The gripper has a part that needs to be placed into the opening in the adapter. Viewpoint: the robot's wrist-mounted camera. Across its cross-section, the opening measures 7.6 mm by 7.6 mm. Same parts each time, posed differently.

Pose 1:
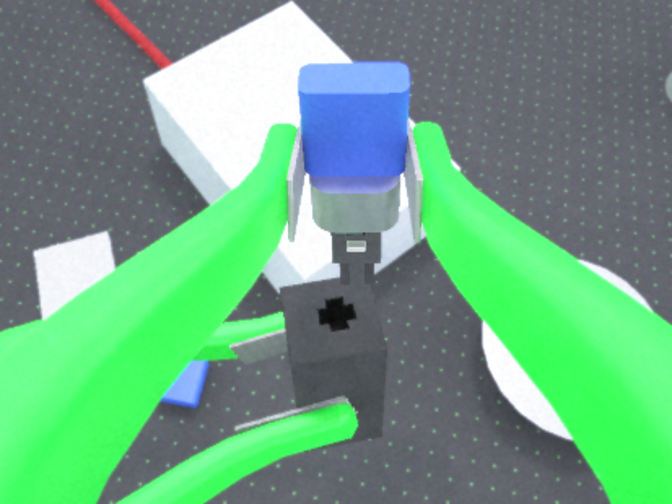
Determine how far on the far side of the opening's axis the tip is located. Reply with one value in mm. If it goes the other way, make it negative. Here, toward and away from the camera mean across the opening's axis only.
1
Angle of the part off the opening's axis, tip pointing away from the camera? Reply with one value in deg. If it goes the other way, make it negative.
-3
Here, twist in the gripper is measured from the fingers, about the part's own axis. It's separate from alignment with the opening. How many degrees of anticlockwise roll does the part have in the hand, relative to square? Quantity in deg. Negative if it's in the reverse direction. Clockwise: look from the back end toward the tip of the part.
0
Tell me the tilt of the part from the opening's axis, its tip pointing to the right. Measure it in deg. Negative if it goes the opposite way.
1
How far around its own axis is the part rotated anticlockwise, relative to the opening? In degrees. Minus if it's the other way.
-11
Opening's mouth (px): [336, 313]
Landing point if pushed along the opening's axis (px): [357, 308]
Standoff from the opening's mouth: 11 mm

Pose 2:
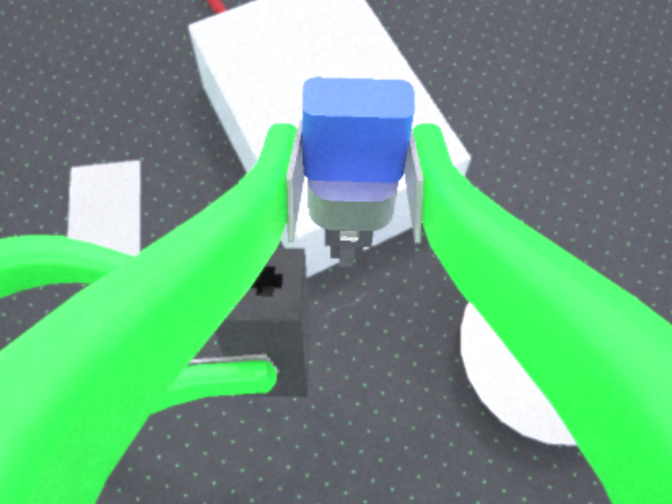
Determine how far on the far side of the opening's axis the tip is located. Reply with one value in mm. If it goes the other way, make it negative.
-6
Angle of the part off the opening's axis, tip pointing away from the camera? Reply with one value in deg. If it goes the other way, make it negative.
5
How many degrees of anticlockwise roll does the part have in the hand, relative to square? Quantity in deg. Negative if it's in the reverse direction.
0
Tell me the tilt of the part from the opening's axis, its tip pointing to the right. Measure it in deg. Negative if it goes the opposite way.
-1
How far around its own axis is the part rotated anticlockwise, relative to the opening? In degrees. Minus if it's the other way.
0
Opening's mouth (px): [265, 280]
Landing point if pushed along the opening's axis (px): [345, 296]
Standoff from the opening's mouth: 19 mm

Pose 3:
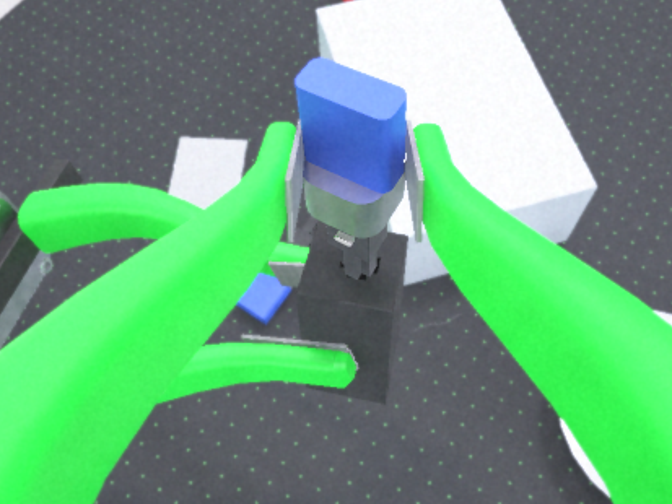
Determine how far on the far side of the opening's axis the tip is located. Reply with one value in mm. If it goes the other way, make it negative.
-1
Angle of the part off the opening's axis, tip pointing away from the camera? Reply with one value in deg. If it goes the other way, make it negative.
1
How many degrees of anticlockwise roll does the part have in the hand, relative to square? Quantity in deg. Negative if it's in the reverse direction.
-30
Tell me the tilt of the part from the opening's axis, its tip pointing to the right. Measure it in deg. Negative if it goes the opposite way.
2
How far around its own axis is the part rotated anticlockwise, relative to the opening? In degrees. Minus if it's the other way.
-18
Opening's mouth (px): [360, 262]
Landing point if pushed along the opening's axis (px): [359, 267]
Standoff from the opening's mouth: 1 mm

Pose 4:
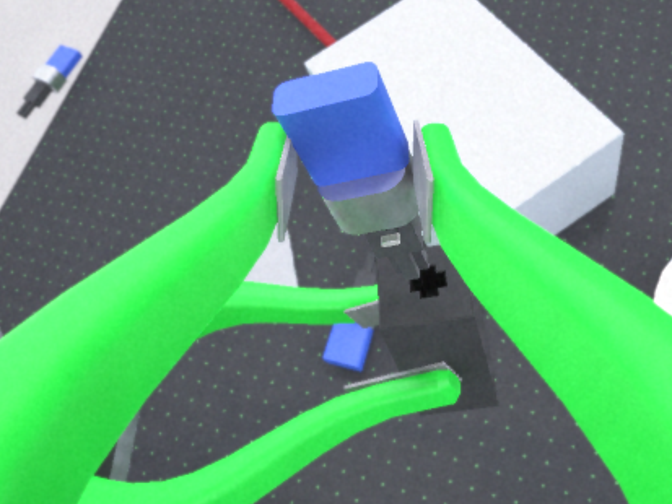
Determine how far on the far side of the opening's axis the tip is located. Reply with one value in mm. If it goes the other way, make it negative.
-2
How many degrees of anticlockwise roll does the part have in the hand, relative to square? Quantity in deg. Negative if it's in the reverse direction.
0
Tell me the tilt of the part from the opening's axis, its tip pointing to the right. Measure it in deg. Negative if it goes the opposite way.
4
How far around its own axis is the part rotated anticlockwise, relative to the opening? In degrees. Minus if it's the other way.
-2
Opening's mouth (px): [427, 281]
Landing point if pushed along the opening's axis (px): [422, 293]
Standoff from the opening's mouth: 11 mm

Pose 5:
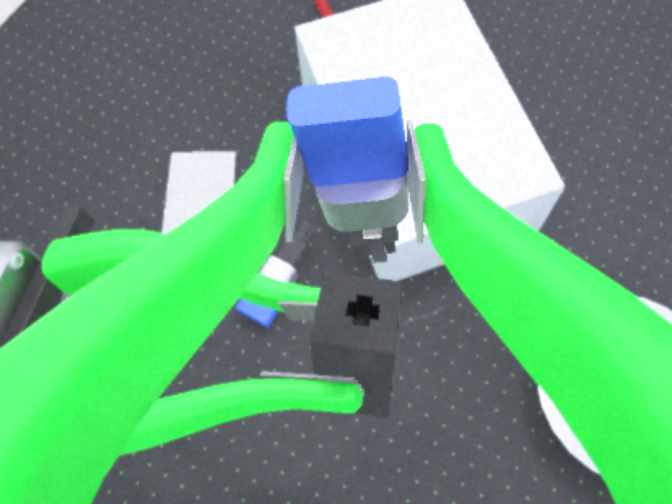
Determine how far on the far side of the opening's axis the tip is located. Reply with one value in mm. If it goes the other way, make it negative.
0
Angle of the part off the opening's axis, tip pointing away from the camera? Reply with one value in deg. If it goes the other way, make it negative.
5
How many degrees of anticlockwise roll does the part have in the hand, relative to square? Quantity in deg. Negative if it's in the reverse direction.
3
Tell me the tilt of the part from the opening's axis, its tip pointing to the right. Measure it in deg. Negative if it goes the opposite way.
7
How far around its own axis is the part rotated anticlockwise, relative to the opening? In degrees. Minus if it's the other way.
10
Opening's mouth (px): [362, 310]
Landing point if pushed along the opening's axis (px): [377, 309]
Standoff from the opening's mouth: 29 mm

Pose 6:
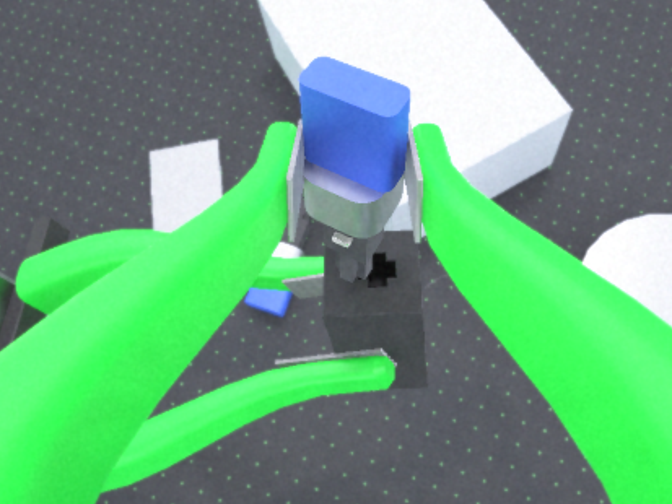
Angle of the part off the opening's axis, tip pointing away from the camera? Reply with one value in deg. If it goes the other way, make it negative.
-4
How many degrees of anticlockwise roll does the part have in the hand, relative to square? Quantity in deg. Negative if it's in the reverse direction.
-29
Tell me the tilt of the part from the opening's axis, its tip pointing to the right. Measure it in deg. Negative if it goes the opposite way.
-7
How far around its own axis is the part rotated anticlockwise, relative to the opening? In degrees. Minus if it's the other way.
-29
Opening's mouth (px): [377, 269]
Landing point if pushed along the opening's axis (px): [354, 272]
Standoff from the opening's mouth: 2 mm

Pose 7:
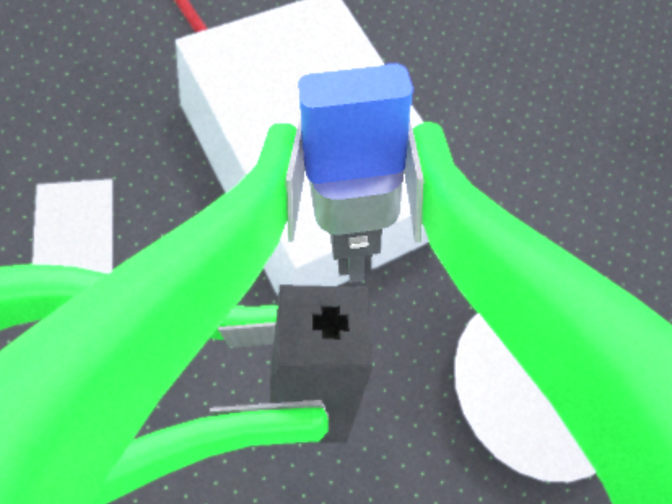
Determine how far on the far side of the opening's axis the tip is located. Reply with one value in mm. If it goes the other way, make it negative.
5
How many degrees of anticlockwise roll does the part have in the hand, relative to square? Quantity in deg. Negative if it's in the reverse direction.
10
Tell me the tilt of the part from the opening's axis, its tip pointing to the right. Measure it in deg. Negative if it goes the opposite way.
7
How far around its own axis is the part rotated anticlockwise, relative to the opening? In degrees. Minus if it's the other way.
7
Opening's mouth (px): [330, 322]
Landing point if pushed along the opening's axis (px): [345, 305]
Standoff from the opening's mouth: 16 mm

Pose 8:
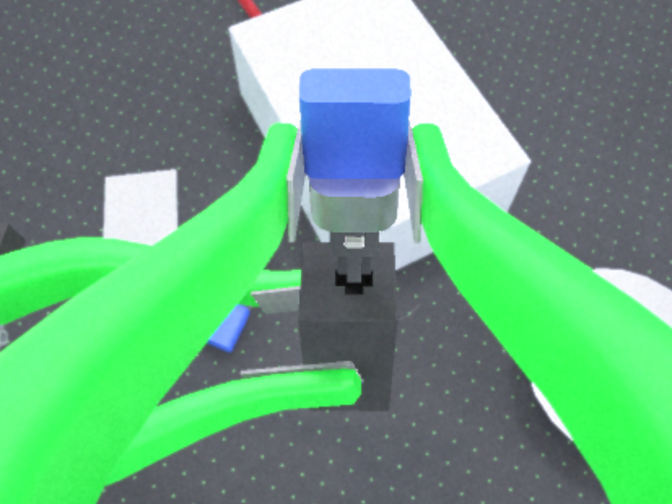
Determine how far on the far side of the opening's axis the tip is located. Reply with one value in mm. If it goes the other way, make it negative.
0
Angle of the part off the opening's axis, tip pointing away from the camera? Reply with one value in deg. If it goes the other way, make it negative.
0
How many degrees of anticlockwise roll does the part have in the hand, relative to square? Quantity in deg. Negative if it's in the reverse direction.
0
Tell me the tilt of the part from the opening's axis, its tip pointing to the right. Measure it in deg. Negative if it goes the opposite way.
0
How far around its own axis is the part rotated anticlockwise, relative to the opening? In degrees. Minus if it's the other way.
0
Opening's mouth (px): [354, 277]
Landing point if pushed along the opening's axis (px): [354, 277]
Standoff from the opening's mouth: 4 mm
